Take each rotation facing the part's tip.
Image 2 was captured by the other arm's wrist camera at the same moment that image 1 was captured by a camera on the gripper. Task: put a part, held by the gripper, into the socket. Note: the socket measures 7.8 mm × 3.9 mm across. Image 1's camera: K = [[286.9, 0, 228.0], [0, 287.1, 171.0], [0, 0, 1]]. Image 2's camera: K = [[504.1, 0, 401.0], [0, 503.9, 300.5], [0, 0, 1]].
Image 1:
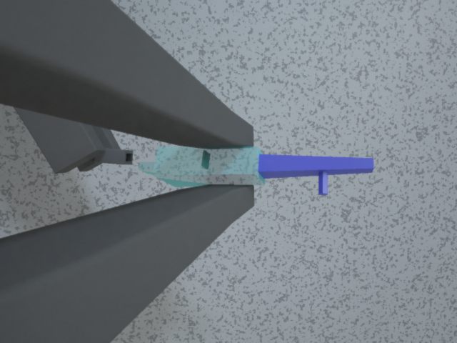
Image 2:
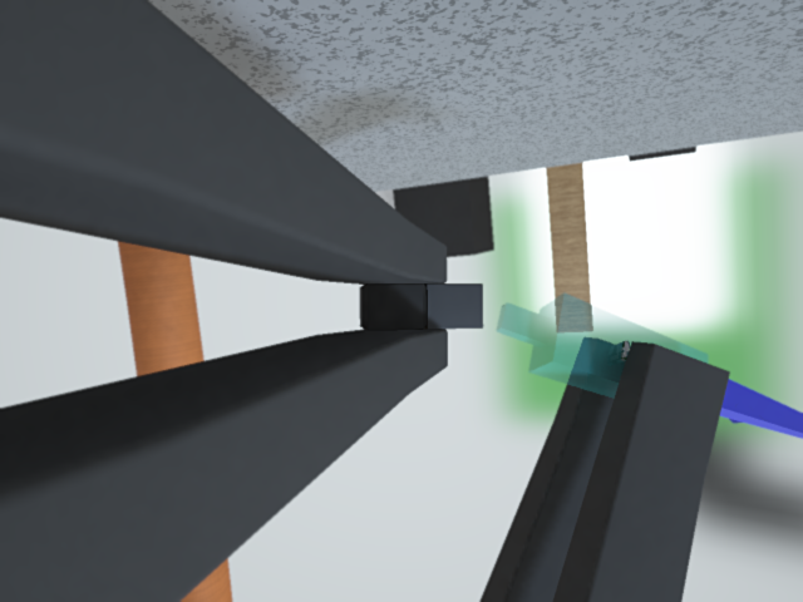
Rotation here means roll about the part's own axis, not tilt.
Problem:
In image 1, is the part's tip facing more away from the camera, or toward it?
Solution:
Away
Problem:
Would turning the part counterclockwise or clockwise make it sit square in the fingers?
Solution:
Clockwise
